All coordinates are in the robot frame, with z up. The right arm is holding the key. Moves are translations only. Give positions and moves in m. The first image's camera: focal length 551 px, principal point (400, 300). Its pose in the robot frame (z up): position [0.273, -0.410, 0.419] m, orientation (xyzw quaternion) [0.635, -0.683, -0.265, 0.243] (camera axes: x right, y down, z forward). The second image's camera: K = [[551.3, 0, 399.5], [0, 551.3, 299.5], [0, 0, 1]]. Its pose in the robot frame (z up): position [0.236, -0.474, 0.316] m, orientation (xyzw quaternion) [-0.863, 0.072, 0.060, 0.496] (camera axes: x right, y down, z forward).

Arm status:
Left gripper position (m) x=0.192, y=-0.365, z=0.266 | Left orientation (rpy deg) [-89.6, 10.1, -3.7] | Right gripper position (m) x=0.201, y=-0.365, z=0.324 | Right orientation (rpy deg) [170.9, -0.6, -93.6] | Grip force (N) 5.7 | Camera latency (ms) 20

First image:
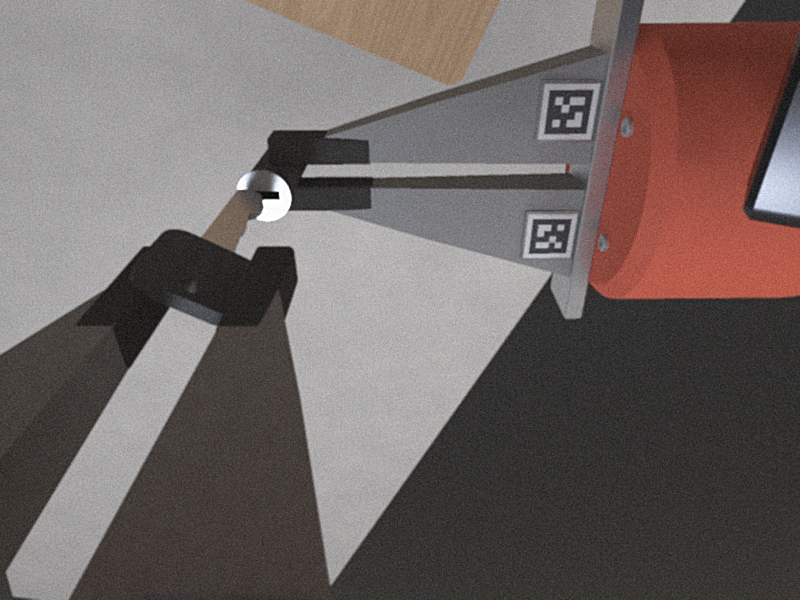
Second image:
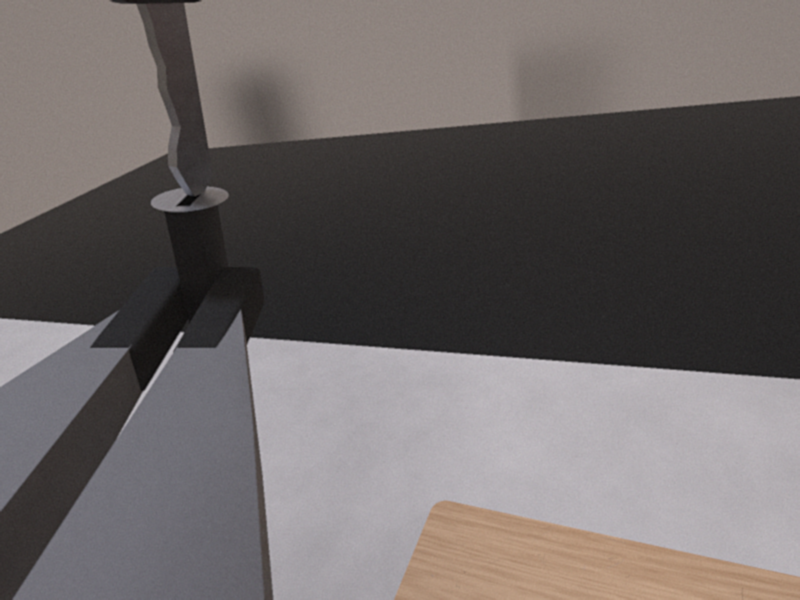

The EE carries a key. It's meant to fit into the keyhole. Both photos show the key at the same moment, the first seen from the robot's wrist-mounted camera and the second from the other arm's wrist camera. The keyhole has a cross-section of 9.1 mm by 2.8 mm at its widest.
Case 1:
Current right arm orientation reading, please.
[170.9, -0.6, -93.6]
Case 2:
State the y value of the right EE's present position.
-0.365 m
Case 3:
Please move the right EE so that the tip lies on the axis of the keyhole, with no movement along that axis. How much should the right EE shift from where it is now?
x=0.000, y=-0.003, z=0.000
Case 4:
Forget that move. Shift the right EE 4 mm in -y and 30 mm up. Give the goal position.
x=0.201, y=-0.369, z=0.354
